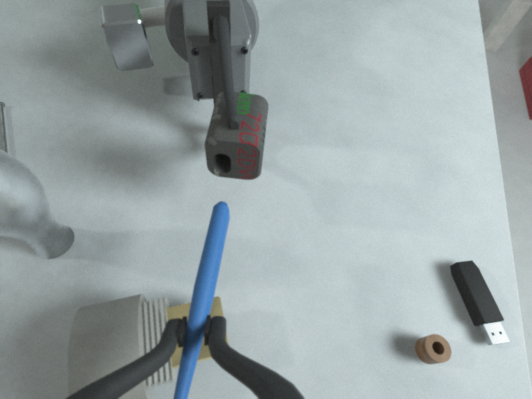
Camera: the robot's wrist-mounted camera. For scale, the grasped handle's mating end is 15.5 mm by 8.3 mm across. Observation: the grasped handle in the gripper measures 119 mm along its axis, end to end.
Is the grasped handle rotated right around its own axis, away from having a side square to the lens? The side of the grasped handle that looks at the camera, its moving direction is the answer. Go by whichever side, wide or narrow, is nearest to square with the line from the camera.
No

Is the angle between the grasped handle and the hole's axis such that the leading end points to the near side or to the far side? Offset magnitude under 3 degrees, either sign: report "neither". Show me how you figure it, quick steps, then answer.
If it were straight, the grasped handle would be seen about 58° from end-on
It's seen about 56° from end-on
Its rear end leans 58 - 56 = 2° to the near side, so its leading end points to the far side
Answer: neither

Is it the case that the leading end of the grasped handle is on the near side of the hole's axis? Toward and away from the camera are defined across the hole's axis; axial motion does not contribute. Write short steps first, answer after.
Leading end at x=223, y=206, hole at x=222, y=163
Gap along the axis ≈ 26.9 mm
Pushed straight in, it lands at x=230, y=167
Its miss has a component of 1.9 px to the far side
Scale that way ≈ 1.1 px/mm
Offset = 1.9 / 1.1 = 1.7 mm
Answer: No

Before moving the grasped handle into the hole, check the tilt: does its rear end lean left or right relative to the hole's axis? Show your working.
Leading end at x=223, y=206
50 mm back along its center line: x=202, y=299
If it were straight, that would be at x=205, y=301
The difference has a component of 3.4 px left
At about 2.3 px/mm, that's 3.4 / 2.3 = 1.5 mm
Its rear end leans asin(1.5 / 50) = 2° that way, so its leading end points right
Answer: Left
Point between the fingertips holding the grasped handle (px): x=197, y=321
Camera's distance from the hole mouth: 18.5 cm
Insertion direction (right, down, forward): [0.08, -0.83, 0.56]
